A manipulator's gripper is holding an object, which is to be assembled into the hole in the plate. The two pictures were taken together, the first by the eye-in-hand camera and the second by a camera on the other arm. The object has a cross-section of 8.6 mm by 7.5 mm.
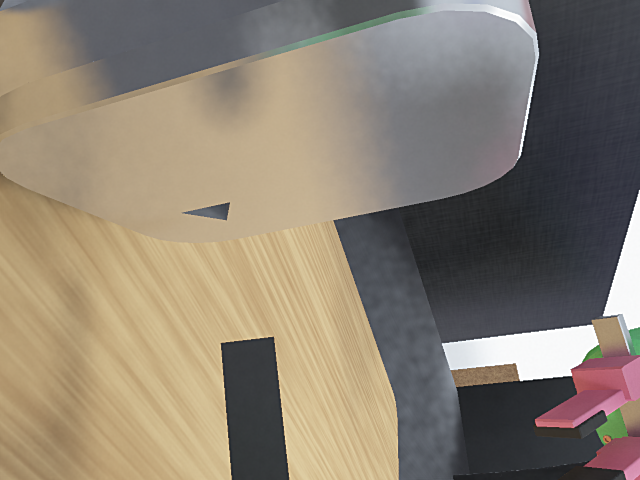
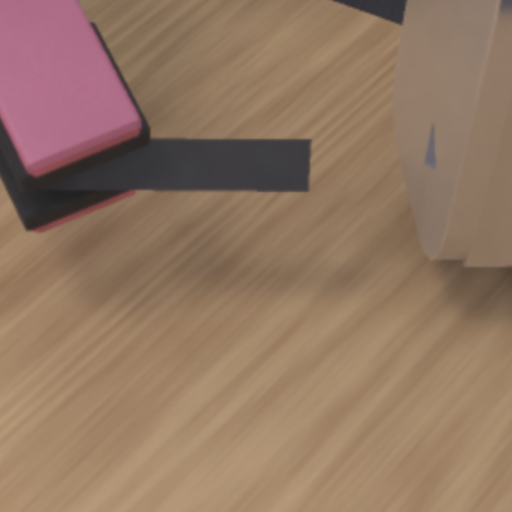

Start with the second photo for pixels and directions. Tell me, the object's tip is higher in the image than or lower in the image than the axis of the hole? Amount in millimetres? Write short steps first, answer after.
Tip at (307, 165), hole at (431, 151)
Gap along the axis ≈ 21.6 mm
Pushed straight in, it lands at (439, 162)
Its miss has a component of 10.8 px toward the bottom of the picture
Scale that way ≈ 6.02 px/mm
Offset = 10.8 / 6.02 = 1.8 mm
So: lower, 1.8 mm
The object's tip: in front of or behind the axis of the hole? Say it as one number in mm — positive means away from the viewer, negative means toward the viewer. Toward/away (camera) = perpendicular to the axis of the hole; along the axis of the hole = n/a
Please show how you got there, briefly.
The second photo: tip at (307, 165), hole at (431, 151)
The first photo: tip at (247, 341), hole at (212, 212)
Let g be the gap along the axis, d the offset away from the second photo's camera, and s the offset downward in the second photo
s ≈ 1.8 mm
In the second photo it looks 19.7 mm out along the axis: 0.97 g + 0.22 d = 19.7
In the first photo it looks 4.5 mm across the axis (right is positive): -0.9 d - 0.43 s = 4.5
Solving: g = 21.6 mm, d = -5.9 mm
So: -5.9
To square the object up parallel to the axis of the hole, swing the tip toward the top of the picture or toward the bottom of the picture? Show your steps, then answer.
Tip at (307, 165)
30 mm back along its center line: (128, 164)
If it were straight, that would be at (128, 170)
The difference has a component of 6.2 px toward the top of the picture
At about 5.98 px/mm, that's 6.2 / 5.98 = 1.0 mm
Its back end leans asin(1.0 / 30) = 2° that way, so its tip points toward the bottom of the picture
So: up
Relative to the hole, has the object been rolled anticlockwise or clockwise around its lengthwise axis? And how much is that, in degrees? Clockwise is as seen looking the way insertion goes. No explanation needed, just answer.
clockwise, 23 degrees
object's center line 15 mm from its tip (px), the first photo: (256, 435)
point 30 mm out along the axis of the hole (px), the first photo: (223, 396)
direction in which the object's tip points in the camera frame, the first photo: [-0.13, -0.95, 0.27]
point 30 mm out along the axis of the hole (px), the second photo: (253, 156)
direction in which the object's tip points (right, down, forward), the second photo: [1.00, 0.02, -0.07]
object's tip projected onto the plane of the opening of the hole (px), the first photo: (238, 218)
